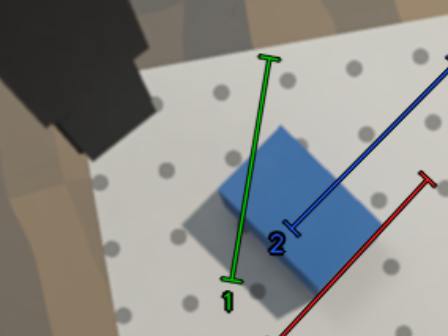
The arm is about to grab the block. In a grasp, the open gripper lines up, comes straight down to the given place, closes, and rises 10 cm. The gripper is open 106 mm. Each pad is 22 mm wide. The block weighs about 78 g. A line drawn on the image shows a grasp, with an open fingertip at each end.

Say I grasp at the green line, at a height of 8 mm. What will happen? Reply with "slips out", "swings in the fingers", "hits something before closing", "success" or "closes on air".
slips out
